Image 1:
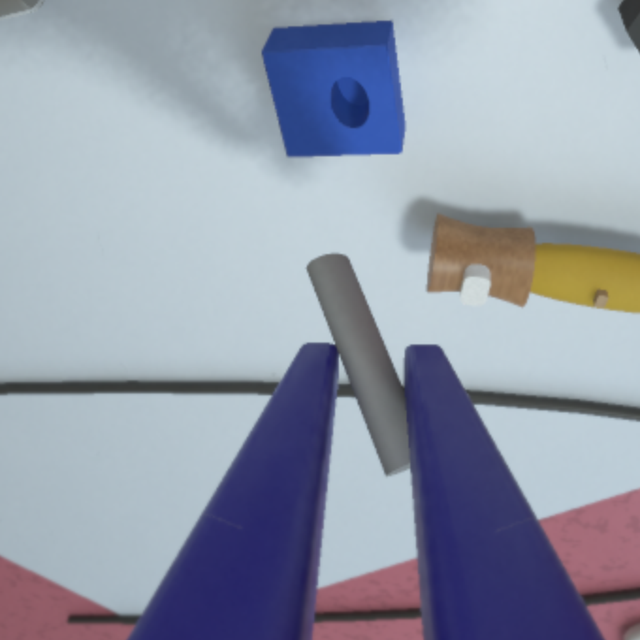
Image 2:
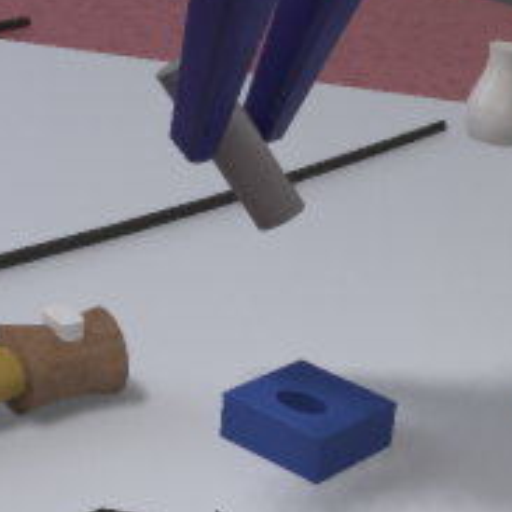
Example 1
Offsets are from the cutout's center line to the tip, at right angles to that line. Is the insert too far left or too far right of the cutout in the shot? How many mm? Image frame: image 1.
Right, 3.3 mm
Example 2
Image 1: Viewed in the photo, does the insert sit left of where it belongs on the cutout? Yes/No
No
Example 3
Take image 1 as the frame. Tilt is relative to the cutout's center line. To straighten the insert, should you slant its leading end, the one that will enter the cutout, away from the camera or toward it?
away
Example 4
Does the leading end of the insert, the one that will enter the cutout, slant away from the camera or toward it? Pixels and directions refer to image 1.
toward
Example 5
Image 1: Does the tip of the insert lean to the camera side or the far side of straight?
It leans to the camera side, by 19°.
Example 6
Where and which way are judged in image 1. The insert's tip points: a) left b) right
a
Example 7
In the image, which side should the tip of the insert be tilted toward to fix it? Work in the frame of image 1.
Right
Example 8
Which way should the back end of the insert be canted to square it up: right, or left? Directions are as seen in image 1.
It should be canted left.
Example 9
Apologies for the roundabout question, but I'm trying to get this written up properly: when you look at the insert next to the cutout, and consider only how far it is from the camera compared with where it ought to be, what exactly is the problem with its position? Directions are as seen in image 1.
It's too far from the camera
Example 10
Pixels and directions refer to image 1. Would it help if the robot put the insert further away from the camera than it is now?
No
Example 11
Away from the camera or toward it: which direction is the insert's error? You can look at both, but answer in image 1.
Away from the camera.
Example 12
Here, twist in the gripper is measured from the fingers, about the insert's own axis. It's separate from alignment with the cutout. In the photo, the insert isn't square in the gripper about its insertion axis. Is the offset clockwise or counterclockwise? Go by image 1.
Counterclockwise
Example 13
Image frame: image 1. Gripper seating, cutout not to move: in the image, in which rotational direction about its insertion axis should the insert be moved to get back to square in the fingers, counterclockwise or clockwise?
Clockwise
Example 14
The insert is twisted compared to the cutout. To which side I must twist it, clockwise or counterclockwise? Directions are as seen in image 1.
Clockwise
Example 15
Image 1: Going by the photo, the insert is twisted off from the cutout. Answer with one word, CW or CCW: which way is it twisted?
CCW
